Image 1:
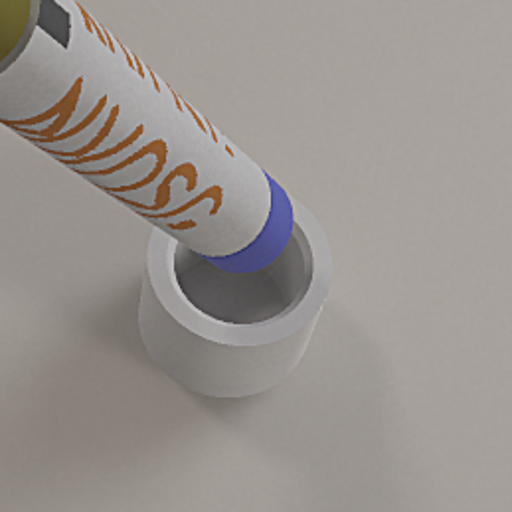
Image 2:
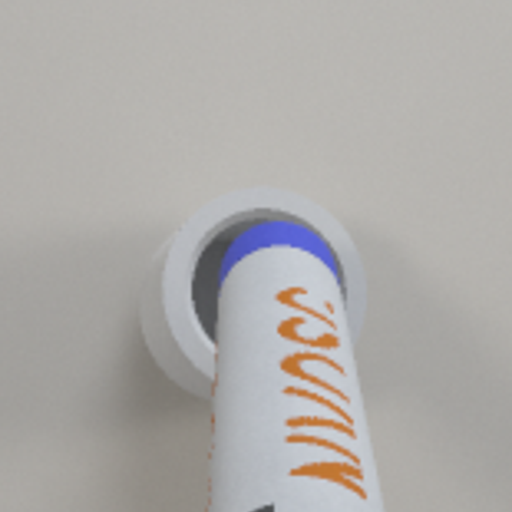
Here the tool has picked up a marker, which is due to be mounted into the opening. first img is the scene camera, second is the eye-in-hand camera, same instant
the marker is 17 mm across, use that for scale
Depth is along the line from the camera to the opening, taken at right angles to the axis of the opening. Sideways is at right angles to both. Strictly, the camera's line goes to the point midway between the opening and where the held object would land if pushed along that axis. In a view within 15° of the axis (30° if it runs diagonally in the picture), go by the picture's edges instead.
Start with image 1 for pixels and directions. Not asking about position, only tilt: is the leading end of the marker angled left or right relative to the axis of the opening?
Right
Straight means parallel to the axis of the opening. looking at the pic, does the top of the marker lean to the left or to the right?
left
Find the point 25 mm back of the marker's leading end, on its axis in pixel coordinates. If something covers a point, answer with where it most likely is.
[193, 183]
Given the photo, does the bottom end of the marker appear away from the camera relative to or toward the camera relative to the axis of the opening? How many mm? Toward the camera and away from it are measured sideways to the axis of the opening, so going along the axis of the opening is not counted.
Away, 1.1 mm
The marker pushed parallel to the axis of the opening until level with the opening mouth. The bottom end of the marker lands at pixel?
[238, 254]
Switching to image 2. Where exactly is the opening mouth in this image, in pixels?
[266, 290]
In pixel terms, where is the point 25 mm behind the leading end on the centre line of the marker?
[282, 336]
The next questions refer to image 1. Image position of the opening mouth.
[240, 261]
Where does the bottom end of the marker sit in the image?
[246, 224]
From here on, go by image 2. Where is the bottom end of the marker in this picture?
[277, 275]
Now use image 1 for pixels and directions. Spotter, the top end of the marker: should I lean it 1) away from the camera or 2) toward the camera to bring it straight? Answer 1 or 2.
1
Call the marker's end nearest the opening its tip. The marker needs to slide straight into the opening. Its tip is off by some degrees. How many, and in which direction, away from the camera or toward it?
20 degrees, away from the camera.
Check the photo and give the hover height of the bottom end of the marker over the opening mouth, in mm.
10.6 mm
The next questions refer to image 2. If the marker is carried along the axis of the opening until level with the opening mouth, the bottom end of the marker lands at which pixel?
[260, 285]
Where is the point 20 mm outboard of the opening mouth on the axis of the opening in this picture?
[301, 271]
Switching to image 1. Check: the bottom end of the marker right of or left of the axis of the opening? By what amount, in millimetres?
Left, 0.6 mm
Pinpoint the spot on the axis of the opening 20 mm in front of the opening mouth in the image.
[255, 203]
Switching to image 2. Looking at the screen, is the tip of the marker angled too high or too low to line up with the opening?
Too high
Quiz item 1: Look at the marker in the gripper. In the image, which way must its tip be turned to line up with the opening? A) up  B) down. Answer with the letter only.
B
